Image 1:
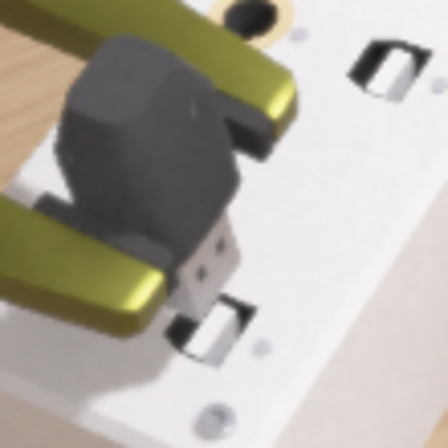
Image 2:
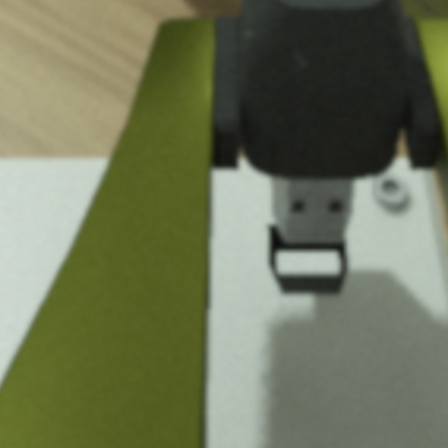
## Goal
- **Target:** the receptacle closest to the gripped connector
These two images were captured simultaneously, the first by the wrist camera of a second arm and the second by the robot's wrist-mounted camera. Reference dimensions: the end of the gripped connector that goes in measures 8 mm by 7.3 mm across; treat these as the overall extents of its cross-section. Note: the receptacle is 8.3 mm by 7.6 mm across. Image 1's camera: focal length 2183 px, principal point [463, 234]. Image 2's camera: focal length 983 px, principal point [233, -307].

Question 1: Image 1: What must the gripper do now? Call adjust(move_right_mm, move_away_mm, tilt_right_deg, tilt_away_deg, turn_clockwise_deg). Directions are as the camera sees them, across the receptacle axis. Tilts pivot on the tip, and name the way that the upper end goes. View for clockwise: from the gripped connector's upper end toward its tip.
adjust(0.1, -0.1, 0, 0, 0)

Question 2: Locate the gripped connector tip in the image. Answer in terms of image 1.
[191, 279]

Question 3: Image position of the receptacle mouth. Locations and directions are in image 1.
[208, 325]

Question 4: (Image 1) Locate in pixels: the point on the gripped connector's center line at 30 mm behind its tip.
[123, 87]

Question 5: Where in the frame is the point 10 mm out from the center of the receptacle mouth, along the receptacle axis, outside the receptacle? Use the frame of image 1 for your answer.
[188, 269]

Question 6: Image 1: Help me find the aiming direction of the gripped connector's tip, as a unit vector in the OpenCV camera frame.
[0.10, 0.58, 0.81]

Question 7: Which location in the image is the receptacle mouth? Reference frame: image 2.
[308, 258]

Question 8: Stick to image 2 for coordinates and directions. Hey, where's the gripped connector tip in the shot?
[311, 209]

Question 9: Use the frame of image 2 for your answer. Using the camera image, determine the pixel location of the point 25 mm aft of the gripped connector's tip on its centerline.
[323, 28]

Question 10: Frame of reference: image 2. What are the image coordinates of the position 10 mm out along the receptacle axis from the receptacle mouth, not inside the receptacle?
[311, 196]

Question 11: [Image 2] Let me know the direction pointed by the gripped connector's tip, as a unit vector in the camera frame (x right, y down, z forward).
[-0.01, 0.88, 0.47]

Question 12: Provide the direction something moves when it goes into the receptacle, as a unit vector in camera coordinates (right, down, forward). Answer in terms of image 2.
[0.00, 0.88, 0.47]

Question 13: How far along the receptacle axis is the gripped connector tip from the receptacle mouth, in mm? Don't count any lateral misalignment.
8.2 mm

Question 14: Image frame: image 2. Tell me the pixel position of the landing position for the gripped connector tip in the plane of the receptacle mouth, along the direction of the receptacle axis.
[308, 259]

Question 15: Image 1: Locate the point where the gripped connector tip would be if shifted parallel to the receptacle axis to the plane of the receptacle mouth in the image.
[207, 325]
